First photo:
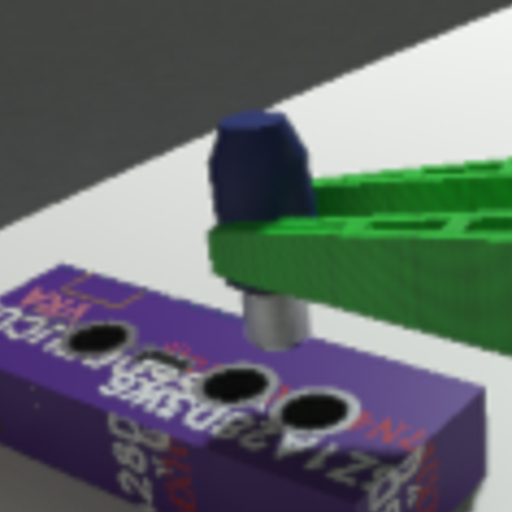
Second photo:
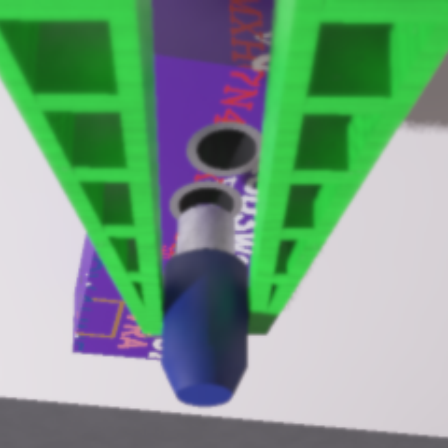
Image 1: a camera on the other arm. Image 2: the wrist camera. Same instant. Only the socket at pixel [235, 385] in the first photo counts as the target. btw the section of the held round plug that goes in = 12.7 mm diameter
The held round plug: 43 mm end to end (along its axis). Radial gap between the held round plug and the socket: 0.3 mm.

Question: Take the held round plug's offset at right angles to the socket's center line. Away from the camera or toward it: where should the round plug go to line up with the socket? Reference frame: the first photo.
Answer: Away from it

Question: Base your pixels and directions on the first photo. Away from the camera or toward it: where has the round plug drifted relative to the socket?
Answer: Toward it

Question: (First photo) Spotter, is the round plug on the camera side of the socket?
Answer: Yes

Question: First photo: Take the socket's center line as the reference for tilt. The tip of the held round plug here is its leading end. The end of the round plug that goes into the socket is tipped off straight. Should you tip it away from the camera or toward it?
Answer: away

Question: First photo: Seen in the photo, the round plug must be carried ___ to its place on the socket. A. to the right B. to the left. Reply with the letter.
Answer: B

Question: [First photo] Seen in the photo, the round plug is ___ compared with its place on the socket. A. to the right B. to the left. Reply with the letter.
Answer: A
